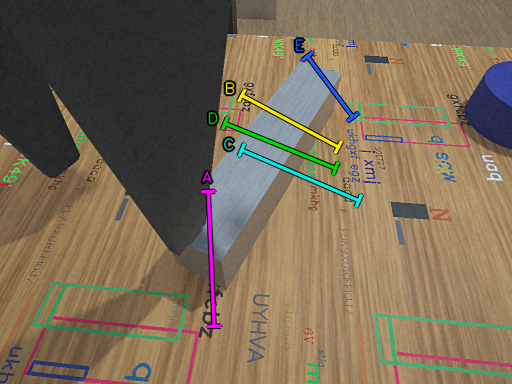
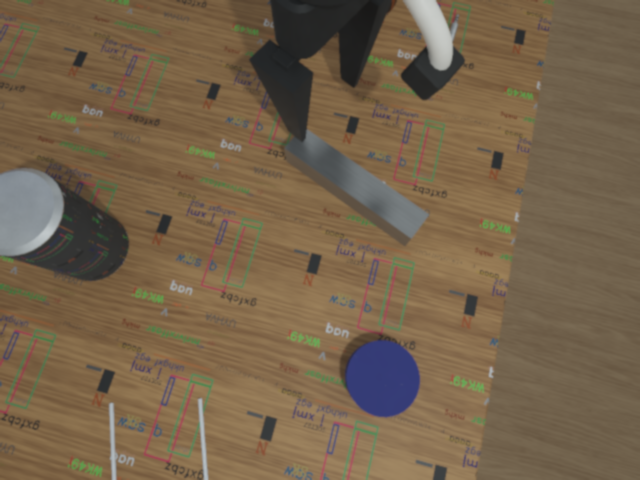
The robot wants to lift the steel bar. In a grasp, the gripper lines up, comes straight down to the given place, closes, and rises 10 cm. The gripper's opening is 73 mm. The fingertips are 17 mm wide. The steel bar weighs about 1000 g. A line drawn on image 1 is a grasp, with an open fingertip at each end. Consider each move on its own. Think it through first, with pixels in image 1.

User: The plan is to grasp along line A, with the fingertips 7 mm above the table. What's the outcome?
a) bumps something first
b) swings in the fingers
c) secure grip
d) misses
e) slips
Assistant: Open fingertips: (208, 191) and (214, 326)
Way in: a finger hits the steel bar at (220, 161).
Answer: a

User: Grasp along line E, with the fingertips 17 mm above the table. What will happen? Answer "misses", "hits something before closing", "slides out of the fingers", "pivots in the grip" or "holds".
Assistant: Open fingertips: (307, 56) and (352, 117)
Way in: clear.
The fingers overlap it by 14 mm from their tips.
They meet a corner or a slope.
That's too steep for friction to hold.
Answer: slides out of the fingers

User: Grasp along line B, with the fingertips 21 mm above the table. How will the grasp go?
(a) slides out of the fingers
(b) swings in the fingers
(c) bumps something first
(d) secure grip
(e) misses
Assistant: Open fingertips: (241, 95) and (338, 147)
Way in: clear.
The fingers overlap it by 10 mm from their tips.
Width at the pads: 34 mm
Once gripped, the pads press on it about 15° from head-on.
Weight: about 1000 g
Center of mass: (269, 157), 28 mm horizontally from the middle of where it's gripped
That's more twist than the pads can resist.
Answer: b
